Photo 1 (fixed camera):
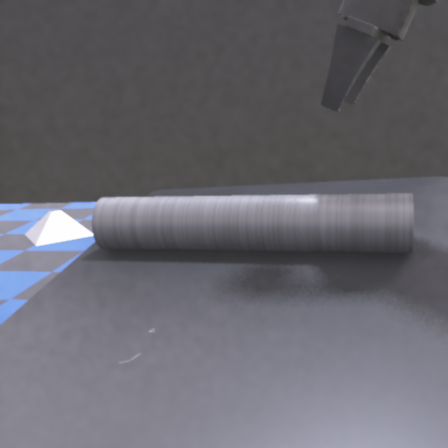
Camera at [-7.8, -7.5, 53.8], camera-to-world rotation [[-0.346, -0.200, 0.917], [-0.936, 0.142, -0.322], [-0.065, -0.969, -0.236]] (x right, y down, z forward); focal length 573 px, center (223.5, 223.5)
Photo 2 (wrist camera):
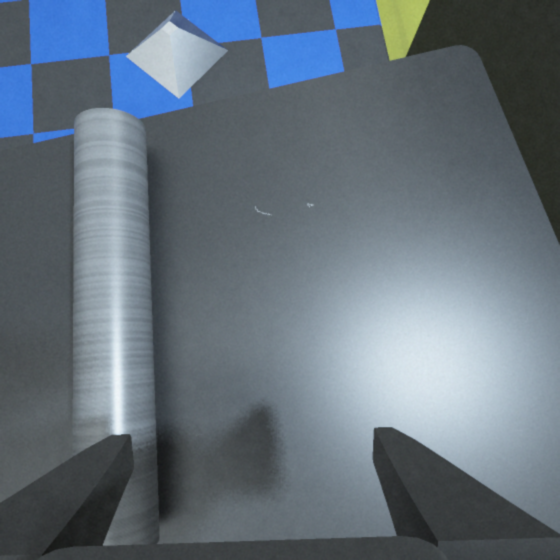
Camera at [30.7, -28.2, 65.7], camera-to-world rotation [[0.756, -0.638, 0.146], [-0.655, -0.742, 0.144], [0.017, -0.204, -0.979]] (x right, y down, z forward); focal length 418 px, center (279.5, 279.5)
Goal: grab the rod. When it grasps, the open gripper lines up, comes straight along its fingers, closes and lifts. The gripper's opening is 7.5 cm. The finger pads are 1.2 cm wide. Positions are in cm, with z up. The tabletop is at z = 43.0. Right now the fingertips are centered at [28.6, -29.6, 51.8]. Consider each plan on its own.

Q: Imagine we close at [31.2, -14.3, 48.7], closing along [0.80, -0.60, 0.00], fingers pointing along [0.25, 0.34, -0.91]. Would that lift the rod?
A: No

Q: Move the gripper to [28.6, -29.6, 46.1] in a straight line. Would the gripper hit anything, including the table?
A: No

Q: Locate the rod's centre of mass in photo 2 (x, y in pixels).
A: [113, 316]

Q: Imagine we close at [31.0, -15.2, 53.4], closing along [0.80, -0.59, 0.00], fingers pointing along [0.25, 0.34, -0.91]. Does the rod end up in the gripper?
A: No.

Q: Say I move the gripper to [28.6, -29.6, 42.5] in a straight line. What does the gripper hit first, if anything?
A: The rod

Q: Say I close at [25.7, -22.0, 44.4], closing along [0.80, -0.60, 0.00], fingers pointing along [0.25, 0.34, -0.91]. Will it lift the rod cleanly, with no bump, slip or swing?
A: Yes

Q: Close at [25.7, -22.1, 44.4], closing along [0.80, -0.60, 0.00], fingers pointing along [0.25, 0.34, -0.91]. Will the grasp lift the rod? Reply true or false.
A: true

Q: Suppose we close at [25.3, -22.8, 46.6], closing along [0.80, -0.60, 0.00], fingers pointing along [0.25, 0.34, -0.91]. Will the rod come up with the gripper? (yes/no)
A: no

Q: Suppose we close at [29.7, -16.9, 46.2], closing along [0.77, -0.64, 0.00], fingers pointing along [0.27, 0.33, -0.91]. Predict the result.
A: It slips out of the fingers as they lift.
